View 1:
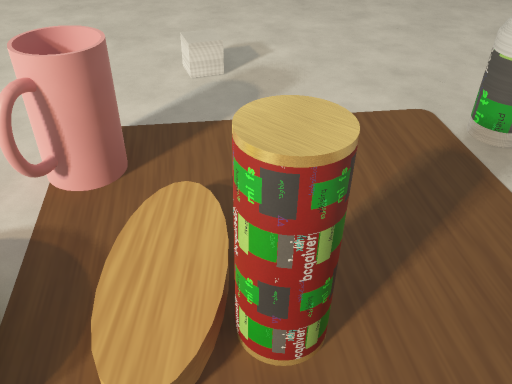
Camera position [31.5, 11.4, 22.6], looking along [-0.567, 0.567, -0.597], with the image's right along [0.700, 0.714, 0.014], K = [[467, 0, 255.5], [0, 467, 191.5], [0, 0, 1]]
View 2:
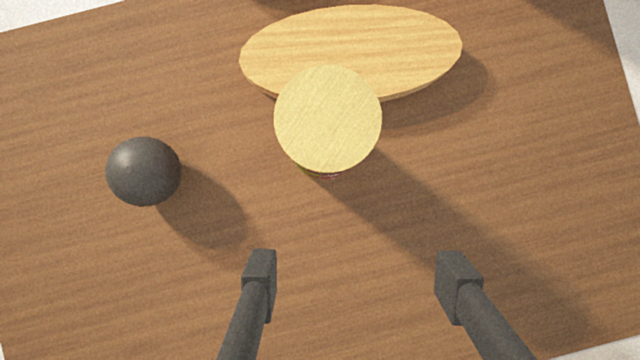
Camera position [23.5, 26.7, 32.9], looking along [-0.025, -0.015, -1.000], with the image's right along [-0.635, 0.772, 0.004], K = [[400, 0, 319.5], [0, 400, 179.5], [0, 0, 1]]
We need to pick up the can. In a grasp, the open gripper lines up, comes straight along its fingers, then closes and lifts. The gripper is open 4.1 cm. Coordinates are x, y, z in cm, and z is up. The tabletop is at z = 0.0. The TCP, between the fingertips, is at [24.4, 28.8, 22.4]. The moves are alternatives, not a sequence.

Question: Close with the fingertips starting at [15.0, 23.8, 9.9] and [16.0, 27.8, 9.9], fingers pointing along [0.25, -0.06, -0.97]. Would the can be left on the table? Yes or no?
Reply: Yes

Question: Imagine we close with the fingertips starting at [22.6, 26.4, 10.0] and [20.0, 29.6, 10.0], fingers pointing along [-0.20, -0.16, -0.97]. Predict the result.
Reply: A finger hits the can on the way in.

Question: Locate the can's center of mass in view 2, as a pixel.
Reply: [325, 136]
